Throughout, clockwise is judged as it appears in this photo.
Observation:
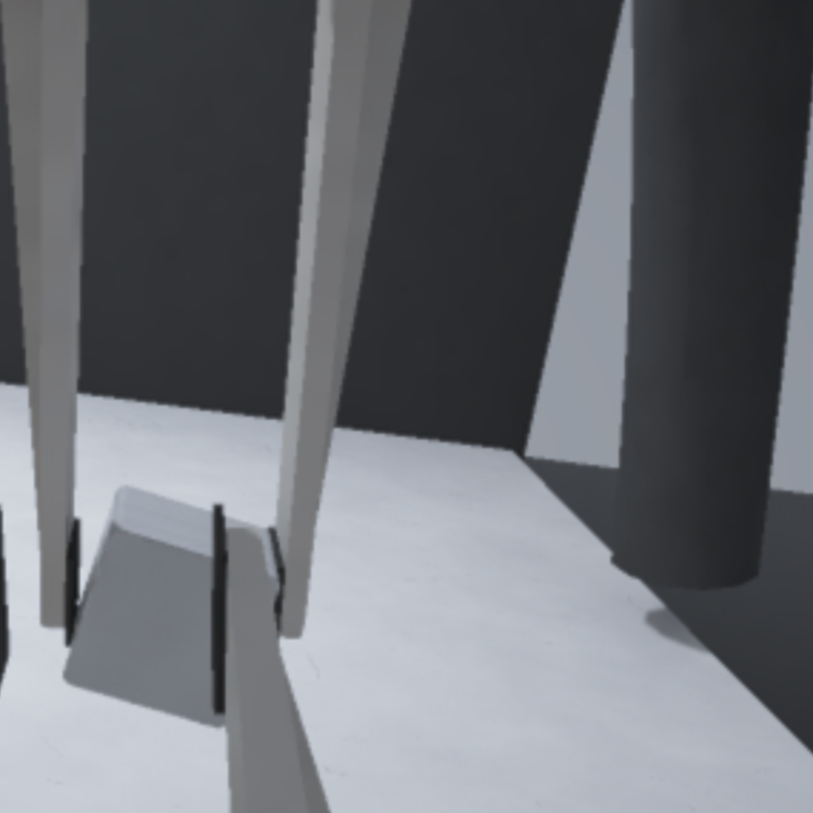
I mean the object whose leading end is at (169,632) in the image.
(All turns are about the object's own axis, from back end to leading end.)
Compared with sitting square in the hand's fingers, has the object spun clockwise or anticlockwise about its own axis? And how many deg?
15° clockwise
